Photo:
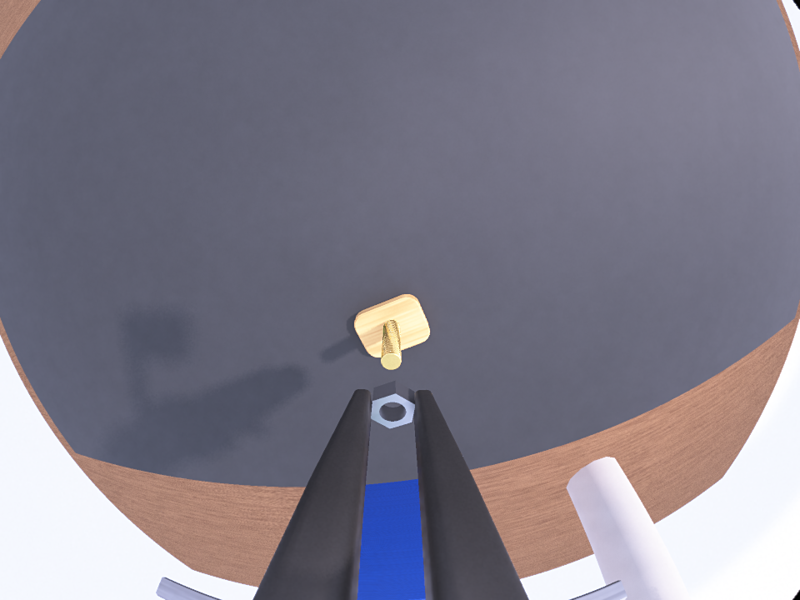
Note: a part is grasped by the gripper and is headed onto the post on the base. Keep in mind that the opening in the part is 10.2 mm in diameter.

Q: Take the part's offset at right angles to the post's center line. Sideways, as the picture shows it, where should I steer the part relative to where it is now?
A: Further left
